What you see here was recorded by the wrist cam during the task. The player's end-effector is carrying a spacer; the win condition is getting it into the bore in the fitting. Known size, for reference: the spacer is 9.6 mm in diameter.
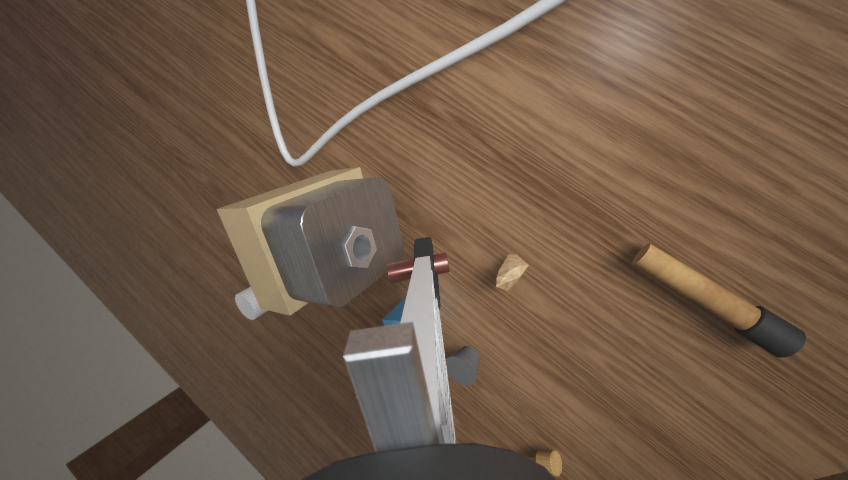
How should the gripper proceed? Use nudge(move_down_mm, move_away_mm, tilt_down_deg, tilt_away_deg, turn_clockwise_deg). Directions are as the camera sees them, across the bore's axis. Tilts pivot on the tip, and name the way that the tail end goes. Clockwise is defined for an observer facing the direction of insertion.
nudge(-11.5, -7.6, 16, -30, 0)
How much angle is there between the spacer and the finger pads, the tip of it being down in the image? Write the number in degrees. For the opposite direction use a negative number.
+2.1
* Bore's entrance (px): (362, 247)
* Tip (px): (389, 273)
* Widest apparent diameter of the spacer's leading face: 20 px
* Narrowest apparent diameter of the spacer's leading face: 3 px
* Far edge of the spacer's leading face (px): (391, 275)
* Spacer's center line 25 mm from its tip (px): (440, 263)
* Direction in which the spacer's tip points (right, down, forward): [-0.98, 0.20, 0.02]
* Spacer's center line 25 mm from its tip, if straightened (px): (433, 278)
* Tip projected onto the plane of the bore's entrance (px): (370, 271)
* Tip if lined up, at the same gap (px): (381, 248)
